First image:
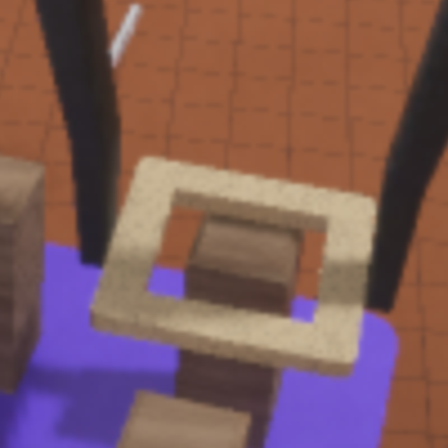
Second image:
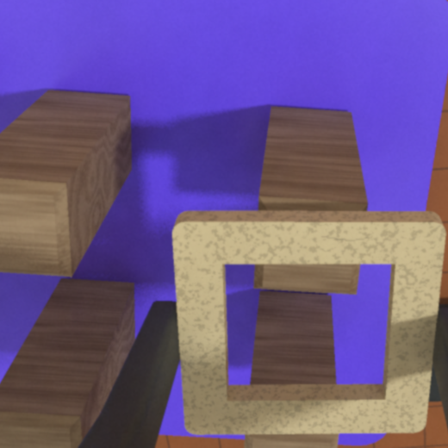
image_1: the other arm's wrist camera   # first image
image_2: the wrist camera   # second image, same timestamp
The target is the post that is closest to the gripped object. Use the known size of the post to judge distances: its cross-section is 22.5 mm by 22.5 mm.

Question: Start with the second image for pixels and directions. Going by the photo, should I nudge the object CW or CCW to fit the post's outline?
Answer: Nudge it 4° CW.
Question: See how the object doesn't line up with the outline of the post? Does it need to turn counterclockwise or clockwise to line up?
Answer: clockwise
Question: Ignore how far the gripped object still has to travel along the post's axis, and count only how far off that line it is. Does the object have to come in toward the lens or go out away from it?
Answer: in
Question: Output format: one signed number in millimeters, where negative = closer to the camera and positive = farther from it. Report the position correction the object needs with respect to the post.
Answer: -15.3
